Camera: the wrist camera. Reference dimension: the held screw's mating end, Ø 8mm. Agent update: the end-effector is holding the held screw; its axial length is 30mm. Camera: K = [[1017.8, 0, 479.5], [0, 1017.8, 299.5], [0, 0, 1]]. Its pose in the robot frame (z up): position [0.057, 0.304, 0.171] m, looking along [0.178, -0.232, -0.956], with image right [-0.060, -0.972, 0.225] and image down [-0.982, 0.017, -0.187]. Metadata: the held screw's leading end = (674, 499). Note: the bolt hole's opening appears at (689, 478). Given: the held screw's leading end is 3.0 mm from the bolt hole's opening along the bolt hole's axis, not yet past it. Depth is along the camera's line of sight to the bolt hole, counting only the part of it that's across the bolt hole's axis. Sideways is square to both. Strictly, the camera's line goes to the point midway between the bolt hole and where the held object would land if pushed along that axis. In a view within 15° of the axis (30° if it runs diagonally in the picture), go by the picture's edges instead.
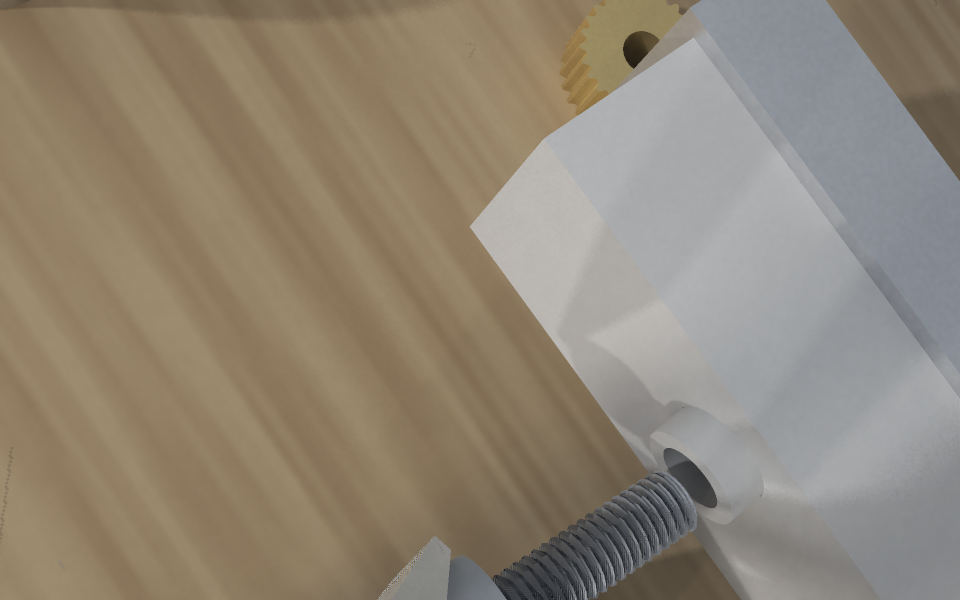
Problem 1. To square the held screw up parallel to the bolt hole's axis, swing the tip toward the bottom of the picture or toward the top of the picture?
up

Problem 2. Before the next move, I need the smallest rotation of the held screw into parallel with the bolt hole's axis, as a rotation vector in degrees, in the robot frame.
[-5, -3, 7]

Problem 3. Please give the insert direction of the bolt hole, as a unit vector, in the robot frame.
[0.55, -0.83, 0.00]

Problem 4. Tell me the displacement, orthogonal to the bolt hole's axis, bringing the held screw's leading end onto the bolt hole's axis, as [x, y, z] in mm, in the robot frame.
[0.6, 0.4, -0.1]

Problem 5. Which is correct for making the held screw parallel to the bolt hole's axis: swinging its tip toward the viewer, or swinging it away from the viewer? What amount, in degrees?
8 degrees toward

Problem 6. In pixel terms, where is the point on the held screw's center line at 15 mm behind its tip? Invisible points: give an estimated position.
(571, 569)

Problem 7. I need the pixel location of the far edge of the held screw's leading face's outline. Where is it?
(663, 508)

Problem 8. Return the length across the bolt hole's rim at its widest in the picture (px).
76

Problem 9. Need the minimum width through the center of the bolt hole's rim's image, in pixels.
25

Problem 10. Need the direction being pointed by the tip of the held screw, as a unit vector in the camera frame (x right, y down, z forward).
[0.82, -0.43, 0.38]

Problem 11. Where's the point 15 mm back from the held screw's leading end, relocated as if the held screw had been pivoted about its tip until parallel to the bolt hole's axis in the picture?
(575, 583)

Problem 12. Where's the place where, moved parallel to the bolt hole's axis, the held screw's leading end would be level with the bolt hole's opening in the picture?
(693, 483)

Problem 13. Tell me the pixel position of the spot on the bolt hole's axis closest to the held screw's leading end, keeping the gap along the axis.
(670, 494)
